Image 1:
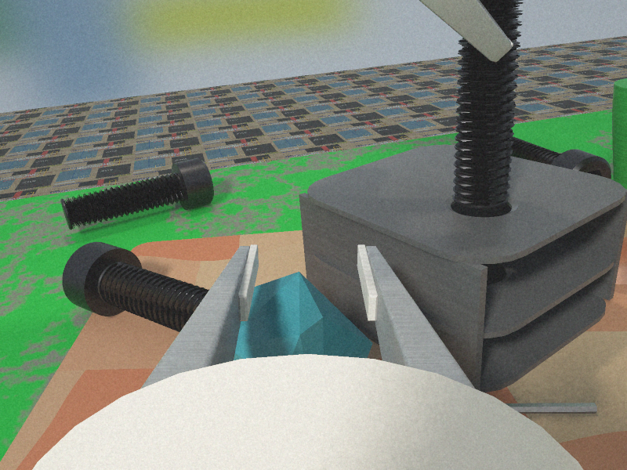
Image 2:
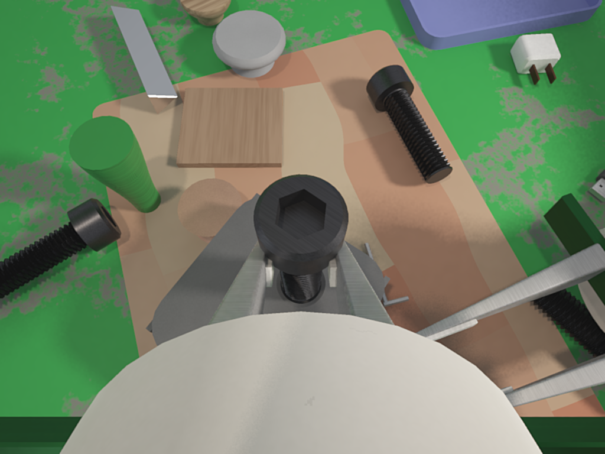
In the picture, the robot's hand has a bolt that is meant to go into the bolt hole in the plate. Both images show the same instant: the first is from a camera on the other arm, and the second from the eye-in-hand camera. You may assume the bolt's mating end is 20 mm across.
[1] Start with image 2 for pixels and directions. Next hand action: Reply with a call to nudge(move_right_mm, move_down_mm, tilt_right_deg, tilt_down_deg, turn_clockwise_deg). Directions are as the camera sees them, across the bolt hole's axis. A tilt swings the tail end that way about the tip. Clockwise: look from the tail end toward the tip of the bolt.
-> nudge(0.0, -0.3, 0, 0, 0)
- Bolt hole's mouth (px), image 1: (481, 203)
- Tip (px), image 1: (480, 200)
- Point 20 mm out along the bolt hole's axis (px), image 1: (484, 150)
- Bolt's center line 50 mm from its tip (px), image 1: (488, 58)
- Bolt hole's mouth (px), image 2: (300, 282)
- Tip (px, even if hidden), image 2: (301, 282)
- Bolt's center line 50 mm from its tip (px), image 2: (301, 251)
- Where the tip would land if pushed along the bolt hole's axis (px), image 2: (301, 283)
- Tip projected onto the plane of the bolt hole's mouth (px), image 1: (480, 203)
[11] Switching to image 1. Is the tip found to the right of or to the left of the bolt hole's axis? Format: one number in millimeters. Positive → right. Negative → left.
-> -0.3
